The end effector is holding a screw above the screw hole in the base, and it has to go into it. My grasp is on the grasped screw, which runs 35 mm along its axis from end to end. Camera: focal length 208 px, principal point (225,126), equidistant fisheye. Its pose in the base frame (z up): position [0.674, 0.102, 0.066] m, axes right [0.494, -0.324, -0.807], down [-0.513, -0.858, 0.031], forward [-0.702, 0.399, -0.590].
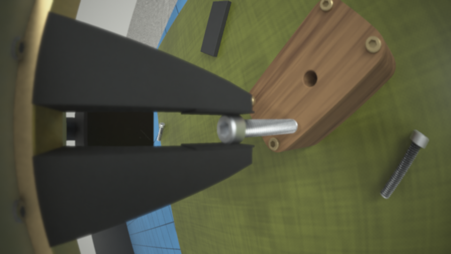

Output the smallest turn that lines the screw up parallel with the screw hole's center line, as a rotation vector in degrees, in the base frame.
[0, 0, 0]
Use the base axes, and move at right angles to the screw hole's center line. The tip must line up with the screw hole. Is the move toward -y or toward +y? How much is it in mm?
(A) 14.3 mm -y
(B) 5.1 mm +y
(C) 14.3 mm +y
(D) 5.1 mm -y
C
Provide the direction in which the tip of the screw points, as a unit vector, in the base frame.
[0.00, 0.00, -1.00]
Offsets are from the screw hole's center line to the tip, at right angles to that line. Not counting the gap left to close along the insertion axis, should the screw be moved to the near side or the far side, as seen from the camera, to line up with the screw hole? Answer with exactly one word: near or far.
near
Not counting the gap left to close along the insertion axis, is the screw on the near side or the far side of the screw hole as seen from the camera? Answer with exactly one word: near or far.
far
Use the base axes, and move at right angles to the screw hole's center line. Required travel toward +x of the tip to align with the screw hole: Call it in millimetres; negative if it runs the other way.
+15.2
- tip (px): (292,126)
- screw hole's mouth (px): (309,78)
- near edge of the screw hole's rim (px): (316,78)
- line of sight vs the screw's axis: 36°
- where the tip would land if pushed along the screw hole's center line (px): (300,125)
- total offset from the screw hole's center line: 20.9 mm
